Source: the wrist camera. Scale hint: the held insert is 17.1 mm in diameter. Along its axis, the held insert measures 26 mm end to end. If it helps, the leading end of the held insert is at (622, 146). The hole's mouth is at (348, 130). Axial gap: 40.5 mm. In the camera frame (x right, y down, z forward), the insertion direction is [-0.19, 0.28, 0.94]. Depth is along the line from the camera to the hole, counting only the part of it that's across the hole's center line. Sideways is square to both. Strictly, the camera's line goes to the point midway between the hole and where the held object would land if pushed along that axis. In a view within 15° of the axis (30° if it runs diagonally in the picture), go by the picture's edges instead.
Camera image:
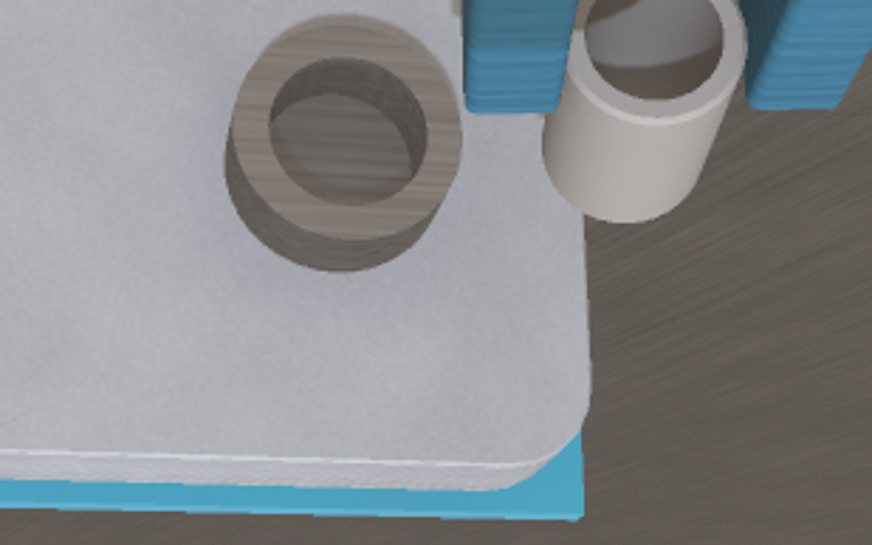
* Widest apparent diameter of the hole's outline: 161 px
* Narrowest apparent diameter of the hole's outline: 145 px
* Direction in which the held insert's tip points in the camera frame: [0.01, 0.28, 0.96]
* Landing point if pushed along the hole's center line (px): (526, 272)
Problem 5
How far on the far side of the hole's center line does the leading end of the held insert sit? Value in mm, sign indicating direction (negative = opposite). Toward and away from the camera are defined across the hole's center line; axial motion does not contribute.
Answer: -5.3
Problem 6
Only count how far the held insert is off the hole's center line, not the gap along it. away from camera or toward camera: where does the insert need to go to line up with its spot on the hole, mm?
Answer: away from camera, 5.3 mm
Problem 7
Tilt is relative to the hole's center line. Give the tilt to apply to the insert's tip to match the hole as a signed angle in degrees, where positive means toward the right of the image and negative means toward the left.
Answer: -10°
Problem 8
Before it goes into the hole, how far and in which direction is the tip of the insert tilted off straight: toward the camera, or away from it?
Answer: 6° away from the camera
